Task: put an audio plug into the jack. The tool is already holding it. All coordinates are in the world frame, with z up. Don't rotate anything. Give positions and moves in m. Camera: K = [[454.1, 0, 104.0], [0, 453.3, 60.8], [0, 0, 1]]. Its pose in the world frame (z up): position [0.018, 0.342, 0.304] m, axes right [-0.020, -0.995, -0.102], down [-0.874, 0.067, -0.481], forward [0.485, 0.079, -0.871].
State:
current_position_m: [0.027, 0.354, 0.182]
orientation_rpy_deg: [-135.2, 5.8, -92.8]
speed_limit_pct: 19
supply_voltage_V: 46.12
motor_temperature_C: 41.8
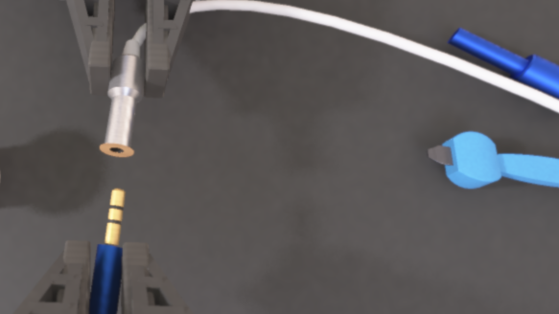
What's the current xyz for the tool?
[0.027, 0.354, 0.182]
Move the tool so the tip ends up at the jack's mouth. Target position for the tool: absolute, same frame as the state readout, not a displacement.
[0.037, 0.354, 0.184]
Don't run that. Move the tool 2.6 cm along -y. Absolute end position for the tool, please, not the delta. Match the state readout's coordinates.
[0.027, 0.328, 0.182]
